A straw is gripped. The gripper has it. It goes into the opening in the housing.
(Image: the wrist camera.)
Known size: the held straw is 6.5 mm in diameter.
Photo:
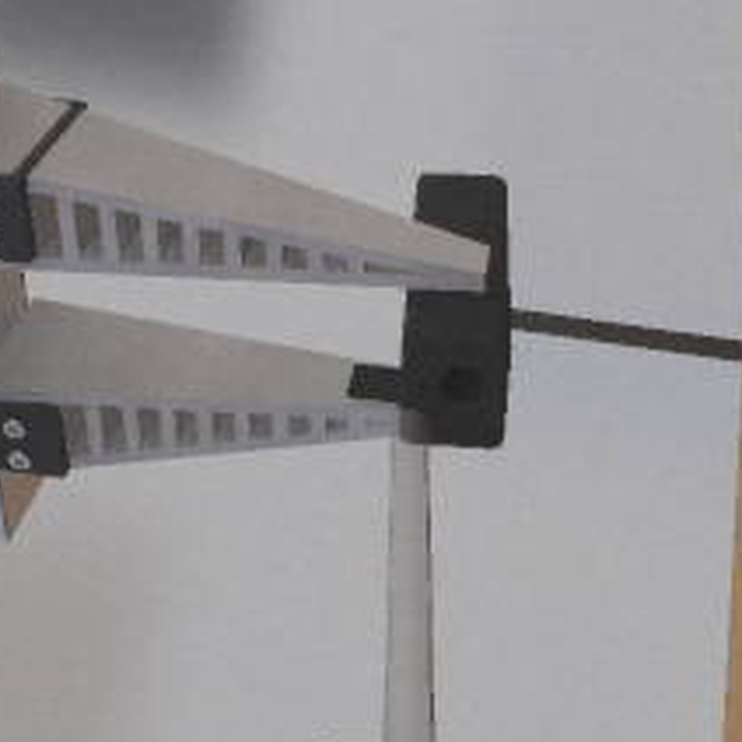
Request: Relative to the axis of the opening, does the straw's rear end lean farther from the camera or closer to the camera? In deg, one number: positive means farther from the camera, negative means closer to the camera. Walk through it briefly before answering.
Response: Tip at [409, 424]
50 mm back along its center line: [409, 663]
If it were straight, that would be at [389, 681]
The difference has a component of 17.8 px closer to the camera
At about 4.94 px/mm, that's 17.8 / 4.94 = 3.6 mm
Its rear end leans asin(3.6 / 50) = 4° that way, so its tip points farther from the camera
Answer: -4
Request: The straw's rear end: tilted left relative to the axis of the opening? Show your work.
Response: Tip at [409, 424]
50 mm back along its center line: [409, 663]
If it were straight, that would be at [389, 681]
The difference has a component of 19.5 px right
At about 7.48 px/mm, that's 19.5 / 7.48 = 2.6 mm
Its rear end leans asin(2.6 / 50) = 3° that way, so its tip points left
Answer: No
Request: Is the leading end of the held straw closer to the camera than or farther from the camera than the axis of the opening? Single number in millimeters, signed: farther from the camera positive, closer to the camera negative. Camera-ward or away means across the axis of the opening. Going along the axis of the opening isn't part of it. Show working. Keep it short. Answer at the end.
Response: Tip at [409, 424], opening at [462, 385]
Gap along the axis ≈ 4.1 mm
Pushed straight in, it lands at [410, 408]
Its miss has a component of 26.2 px farther from the camera
Scale that way ≈ 4.47 px/mm
Offset = 26.2 / 4.47 = 5.9 mm
Answer: 5.9
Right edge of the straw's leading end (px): [428, 425]
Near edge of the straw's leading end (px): [410, 409]
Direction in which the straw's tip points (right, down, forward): [0.01, -0.42, 0.91]
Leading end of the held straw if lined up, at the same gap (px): [462, 401]
